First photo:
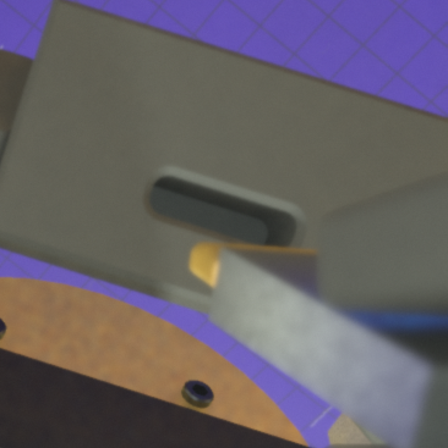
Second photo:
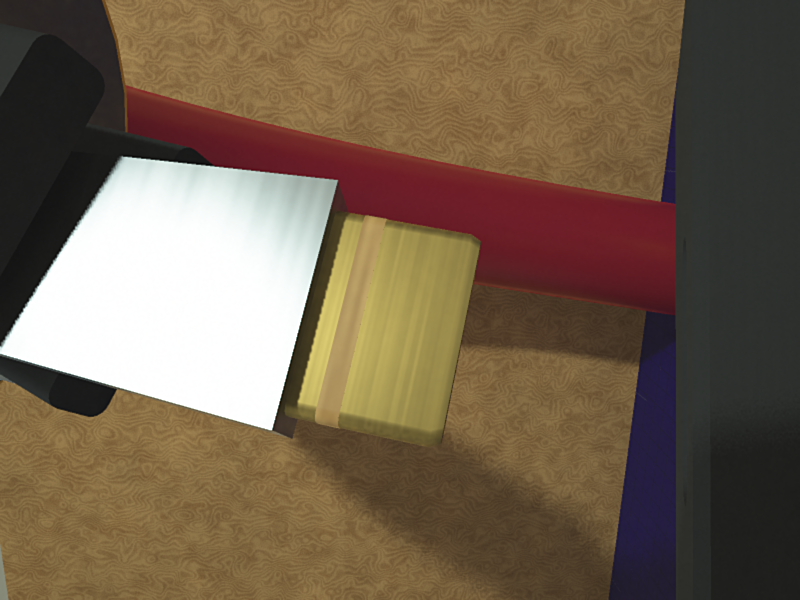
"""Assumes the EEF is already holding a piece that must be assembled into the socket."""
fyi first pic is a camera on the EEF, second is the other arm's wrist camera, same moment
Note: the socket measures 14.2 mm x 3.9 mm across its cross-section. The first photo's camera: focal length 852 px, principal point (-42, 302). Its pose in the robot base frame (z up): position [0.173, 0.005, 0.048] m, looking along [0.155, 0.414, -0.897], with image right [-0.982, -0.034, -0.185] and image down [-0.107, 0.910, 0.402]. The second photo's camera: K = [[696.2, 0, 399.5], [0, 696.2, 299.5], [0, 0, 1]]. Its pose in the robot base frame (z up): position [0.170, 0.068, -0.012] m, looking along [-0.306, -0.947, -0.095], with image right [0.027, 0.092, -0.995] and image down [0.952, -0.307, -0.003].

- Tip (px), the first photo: (265, 261)
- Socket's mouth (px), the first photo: (225, 212)
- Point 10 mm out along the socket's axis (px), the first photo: (259, 200)
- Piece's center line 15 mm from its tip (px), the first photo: (363, 315)
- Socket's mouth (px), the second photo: (684, 369)
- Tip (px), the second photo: (461, 340)
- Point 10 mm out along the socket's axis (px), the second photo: (516, 363)
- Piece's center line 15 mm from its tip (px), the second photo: (220, 292)
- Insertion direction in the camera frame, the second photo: [0.94, 0.00, -0.34]
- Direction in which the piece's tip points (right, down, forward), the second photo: [0.97, 0.19, -0.12]
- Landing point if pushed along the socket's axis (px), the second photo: (688, 345)
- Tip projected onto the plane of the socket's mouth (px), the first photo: (222, 266)

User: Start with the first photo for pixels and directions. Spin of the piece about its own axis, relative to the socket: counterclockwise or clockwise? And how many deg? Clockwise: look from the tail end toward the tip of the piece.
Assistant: 13° counterclockwise

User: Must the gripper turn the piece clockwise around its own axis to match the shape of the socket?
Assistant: Yes

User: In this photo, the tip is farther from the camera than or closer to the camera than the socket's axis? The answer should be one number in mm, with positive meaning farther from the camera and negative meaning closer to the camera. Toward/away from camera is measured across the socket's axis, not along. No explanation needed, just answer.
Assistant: -1.4

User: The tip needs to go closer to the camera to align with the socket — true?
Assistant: No

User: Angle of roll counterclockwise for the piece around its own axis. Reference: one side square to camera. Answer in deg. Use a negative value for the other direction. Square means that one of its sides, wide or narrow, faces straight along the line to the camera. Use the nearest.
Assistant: 24

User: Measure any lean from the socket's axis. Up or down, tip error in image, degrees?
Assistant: Up 16°

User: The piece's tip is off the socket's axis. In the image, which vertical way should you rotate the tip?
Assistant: Down

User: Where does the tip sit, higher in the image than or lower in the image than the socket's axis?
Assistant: Lower

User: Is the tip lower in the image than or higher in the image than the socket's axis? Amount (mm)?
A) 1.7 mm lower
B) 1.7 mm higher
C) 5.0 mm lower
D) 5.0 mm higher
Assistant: C

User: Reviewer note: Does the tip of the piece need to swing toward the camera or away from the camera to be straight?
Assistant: The tip needs to swing 2° away from the camera.

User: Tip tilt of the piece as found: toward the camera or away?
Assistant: As found, the tip is tilted 2° toward the camera.

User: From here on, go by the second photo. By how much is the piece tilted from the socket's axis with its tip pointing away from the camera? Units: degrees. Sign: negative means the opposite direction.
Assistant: 13
